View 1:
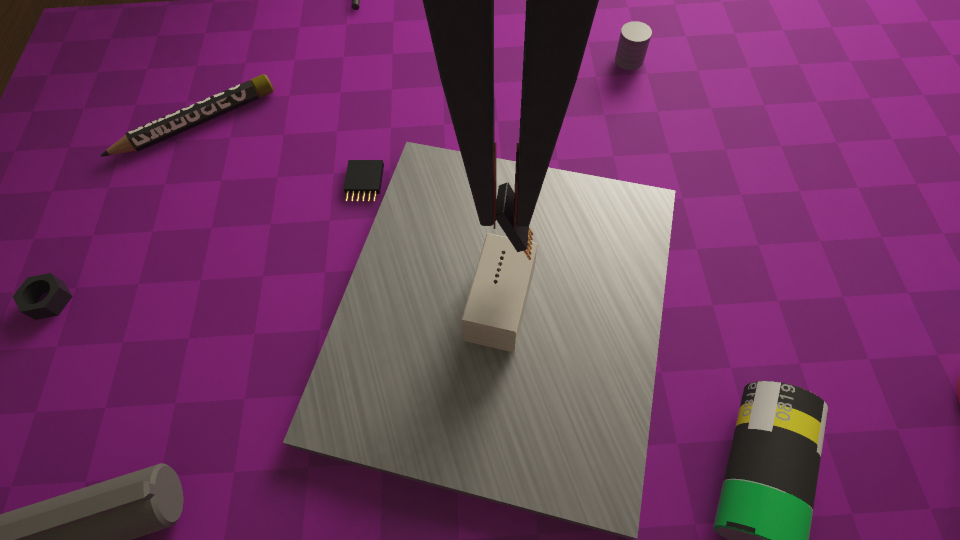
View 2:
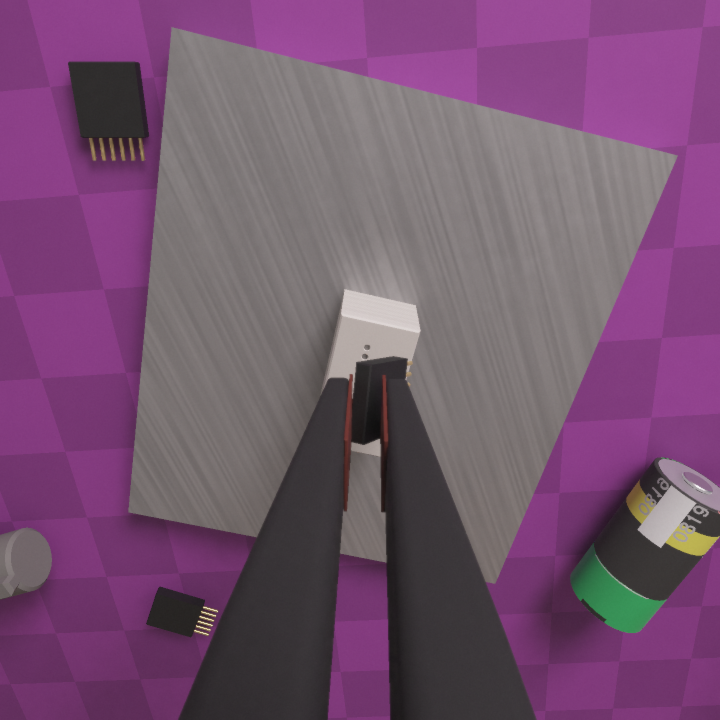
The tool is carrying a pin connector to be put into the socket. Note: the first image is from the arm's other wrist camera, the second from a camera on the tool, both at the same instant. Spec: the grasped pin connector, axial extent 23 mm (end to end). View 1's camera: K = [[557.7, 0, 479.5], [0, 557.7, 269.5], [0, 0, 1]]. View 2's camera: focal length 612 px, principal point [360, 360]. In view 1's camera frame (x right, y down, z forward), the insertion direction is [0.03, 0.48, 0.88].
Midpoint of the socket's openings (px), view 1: [499, 266]
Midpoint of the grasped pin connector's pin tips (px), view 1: [531, 246]
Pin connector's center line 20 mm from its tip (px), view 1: [504, 204]
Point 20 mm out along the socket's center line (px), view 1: [499, 238]
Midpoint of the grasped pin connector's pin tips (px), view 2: [407, 390]
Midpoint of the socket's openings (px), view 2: [361, 370]
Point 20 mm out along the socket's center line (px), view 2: [359, 409]
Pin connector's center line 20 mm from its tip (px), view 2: [366, 401]
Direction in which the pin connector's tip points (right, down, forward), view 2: [0.49, -0.07, 0.87]
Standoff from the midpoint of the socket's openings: 12.8 mm
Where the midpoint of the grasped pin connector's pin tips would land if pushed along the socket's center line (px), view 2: [405, 366]
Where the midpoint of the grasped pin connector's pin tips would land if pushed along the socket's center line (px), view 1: [529, 264]
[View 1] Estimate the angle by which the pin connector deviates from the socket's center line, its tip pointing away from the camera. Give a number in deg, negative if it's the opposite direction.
-18
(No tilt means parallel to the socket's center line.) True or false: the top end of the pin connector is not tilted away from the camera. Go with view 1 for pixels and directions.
False
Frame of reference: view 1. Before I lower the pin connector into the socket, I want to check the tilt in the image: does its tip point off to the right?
Yes
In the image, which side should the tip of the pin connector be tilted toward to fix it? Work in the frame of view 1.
Left
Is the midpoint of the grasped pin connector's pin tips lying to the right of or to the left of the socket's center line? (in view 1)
Right
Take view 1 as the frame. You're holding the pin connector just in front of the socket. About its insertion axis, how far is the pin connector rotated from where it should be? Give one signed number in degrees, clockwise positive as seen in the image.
-12°
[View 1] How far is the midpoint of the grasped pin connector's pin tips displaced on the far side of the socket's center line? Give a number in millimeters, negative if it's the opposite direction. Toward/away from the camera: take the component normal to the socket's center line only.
1.8
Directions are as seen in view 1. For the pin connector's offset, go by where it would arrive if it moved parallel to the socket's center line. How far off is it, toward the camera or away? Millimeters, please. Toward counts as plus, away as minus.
-1.8 mm
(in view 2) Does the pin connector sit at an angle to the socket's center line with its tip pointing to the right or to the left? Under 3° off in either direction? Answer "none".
Right
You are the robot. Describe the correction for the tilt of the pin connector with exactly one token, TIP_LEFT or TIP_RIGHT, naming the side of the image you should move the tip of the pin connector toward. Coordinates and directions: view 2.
TIP_LEFT
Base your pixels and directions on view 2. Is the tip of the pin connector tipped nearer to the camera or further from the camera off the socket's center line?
Further
